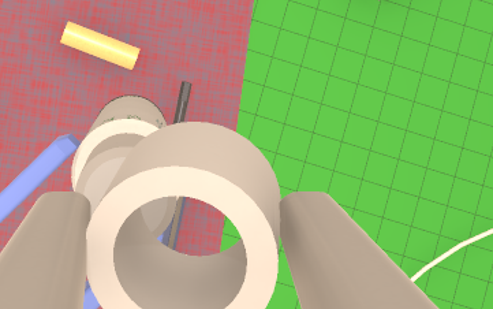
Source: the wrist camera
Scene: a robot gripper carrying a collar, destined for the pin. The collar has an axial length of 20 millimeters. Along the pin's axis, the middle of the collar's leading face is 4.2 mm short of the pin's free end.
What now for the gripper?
Tilt the collar's tail end 9° to the right and 11° toward the top of the picture, pivoting on its leading end. Move the collar 9.6 mm to the left. Then guide it straight on.
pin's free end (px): (125, 199)
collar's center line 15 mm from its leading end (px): (184, 244)
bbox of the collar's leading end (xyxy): [114, 121, 281, 279]
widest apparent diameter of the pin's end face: 84 px
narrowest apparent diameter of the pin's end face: 83 px
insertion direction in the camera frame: [0.00, -0.03, 1.00]
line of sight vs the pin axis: 8°
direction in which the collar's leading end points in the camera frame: [0.16, -0.22, 0.96]
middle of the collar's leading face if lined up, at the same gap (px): (125, 203)
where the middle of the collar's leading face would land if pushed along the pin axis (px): (194, 197)
